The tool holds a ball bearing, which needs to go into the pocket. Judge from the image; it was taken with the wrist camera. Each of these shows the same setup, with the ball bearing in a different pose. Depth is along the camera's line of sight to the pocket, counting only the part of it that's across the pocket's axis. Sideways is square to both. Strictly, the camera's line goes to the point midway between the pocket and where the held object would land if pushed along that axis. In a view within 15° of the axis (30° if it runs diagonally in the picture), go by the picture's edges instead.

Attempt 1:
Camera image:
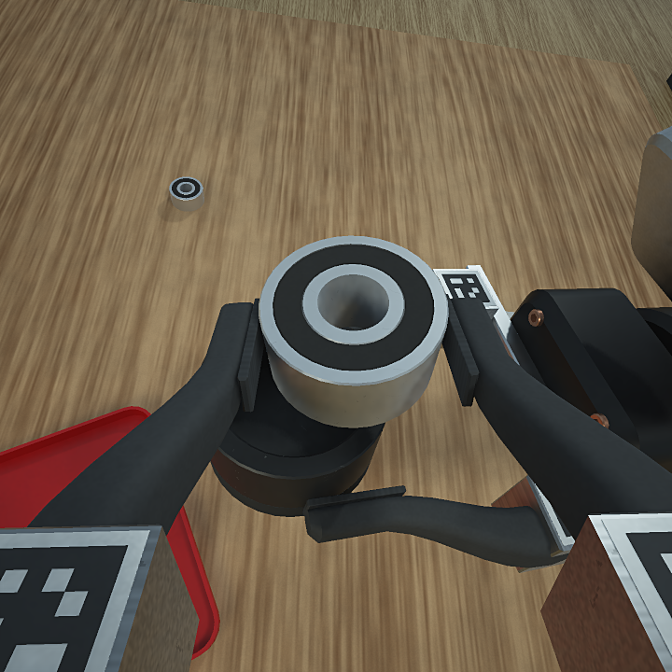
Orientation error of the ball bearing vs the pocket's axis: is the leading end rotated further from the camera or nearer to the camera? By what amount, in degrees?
Further, 3.7°
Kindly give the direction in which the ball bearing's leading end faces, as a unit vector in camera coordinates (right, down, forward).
[0.01, 0.57, 0.82]
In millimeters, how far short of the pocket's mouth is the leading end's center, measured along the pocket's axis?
12.7 mm

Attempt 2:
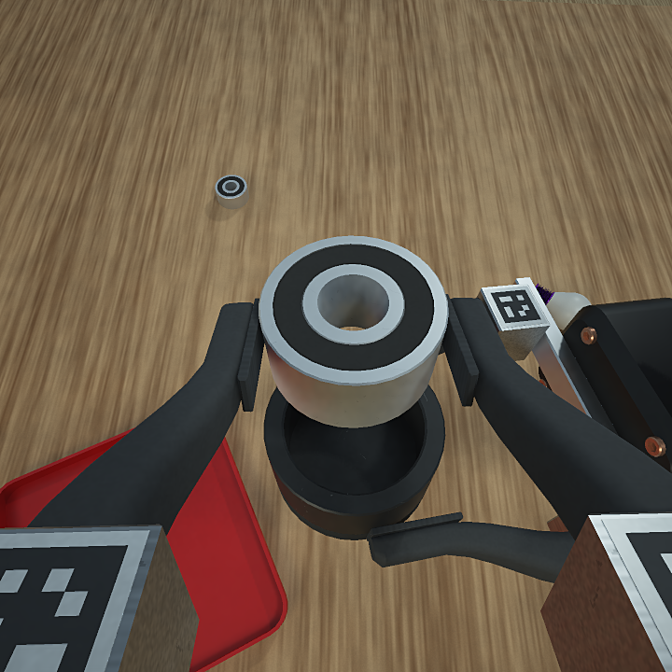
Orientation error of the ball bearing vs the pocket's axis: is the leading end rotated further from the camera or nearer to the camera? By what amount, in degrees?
0.0°
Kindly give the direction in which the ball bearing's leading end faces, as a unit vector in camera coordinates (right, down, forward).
[0.01, 0.57, 0.82]
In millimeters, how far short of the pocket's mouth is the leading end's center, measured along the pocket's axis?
23.5 mm

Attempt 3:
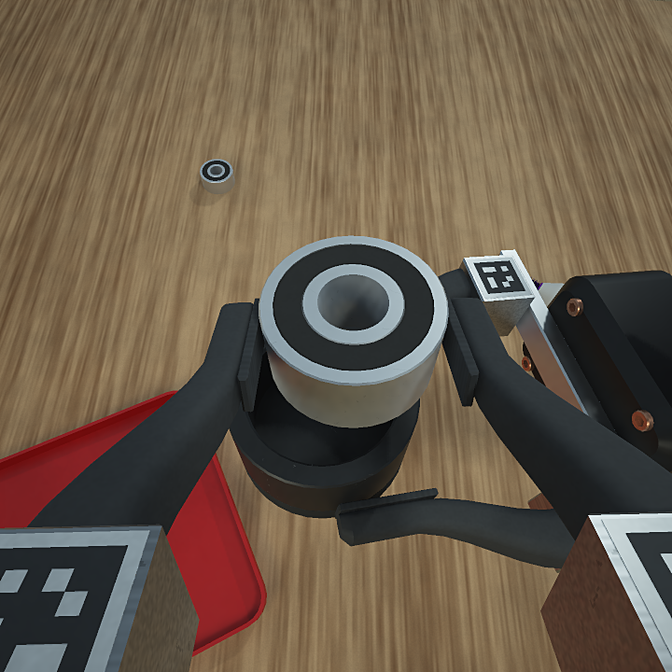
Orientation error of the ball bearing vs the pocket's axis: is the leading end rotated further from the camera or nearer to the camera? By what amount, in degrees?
Nearer, 0.3°
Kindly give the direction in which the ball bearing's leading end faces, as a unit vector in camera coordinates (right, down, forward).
[0.01, 0.57, 0.82]
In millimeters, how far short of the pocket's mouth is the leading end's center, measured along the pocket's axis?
11.8 mm

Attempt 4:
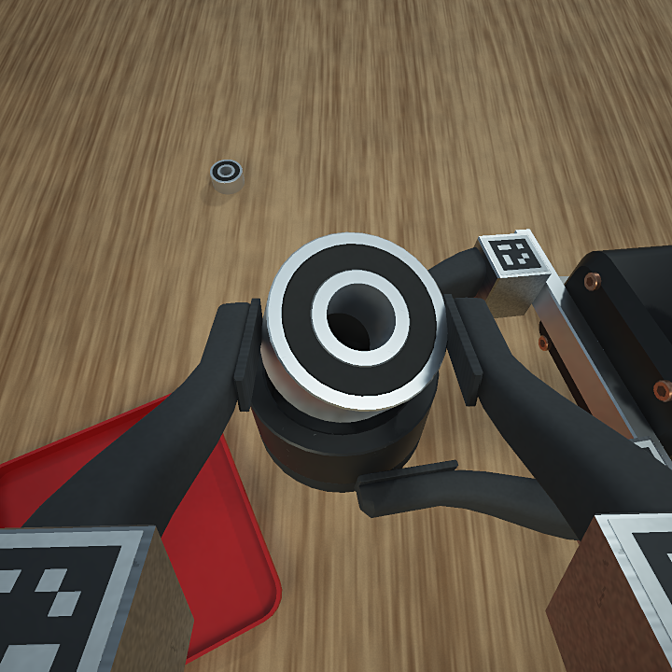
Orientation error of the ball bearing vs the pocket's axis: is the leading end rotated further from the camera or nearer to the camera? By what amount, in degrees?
Further, 17.9°
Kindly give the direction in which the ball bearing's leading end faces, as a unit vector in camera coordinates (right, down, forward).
[-0.22, 0.28, 0.93]
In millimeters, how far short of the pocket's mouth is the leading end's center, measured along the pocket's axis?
7.8 mm

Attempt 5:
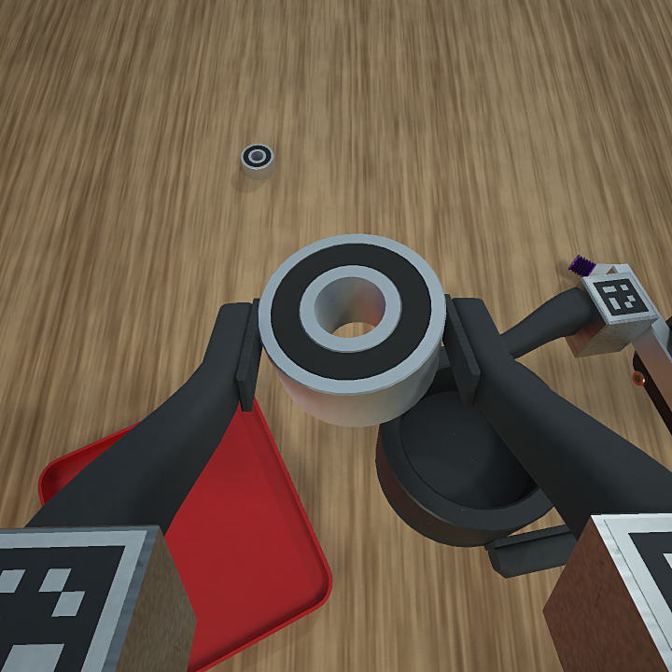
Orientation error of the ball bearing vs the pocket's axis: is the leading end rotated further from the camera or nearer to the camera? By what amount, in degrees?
Further, 3.3°
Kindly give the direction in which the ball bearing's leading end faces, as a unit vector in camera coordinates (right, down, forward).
[0.11, 0.48, 0.87]
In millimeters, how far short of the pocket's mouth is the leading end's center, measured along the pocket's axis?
18.6 mm
